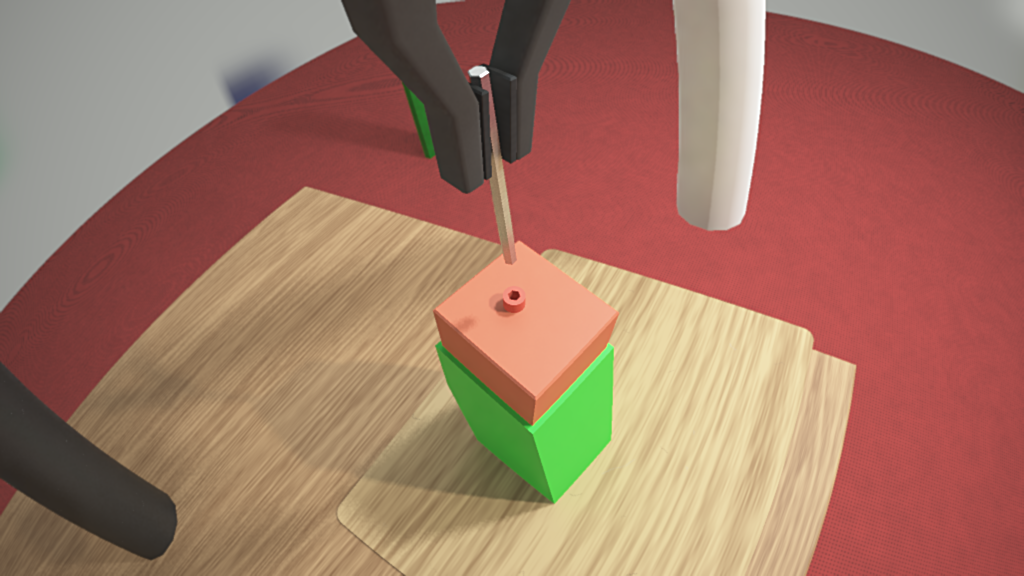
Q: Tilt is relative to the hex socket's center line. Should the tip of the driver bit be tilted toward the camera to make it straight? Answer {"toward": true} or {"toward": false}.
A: {"toward": true}

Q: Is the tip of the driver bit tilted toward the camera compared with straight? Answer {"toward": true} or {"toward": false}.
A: {"toward": false}

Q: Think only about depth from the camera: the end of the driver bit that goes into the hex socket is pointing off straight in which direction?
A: Away from the camera

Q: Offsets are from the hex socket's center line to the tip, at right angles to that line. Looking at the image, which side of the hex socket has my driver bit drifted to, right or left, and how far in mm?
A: Left, 1.4 mm

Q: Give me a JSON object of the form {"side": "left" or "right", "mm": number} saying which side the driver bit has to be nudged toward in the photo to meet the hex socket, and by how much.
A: {"side": "right", "mm": 1.4}

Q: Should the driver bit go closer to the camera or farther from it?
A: Closer

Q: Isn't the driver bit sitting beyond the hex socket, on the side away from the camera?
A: Yes

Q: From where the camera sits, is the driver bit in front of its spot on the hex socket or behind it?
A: behind

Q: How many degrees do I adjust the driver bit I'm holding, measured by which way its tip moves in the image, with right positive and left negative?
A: -5°

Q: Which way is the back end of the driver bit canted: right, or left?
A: It's canted left.

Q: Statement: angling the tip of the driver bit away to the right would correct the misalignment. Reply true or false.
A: false
